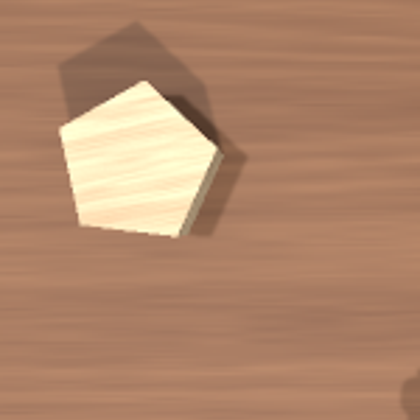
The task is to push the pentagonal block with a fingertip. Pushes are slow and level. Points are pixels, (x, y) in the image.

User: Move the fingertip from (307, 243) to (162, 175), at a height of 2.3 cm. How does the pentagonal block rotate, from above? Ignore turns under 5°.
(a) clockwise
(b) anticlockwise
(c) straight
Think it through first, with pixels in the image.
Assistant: In the image, it goes mostly left.
The center of mass is at (143, 167).
The push's line passes through the center of mass.
Pushing left, through the center of mass, slides it with almost no turn.
Answer: c
